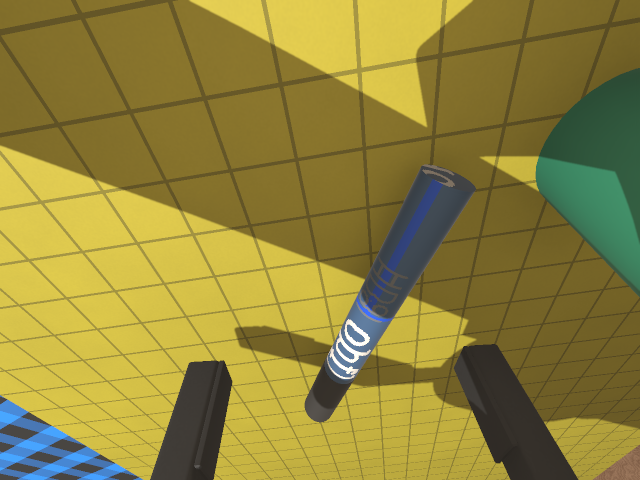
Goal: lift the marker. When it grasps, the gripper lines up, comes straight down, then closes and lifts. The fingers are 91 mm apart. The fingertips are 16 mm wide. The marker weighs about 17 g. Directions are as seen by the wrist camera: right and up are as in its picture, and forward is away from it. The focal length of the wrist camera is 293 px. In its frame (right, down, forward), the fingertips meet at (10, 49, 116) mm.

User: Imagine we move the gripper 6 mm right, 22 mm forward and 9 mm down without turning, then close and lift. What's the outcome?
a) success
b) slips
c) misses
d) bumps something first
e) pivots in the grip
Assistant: a

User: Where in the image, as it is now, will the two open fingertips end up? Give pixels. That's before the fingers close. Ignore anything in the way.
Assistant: (257, 367) and (449, 356)

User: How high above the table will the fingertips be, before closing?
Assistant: 7 mm
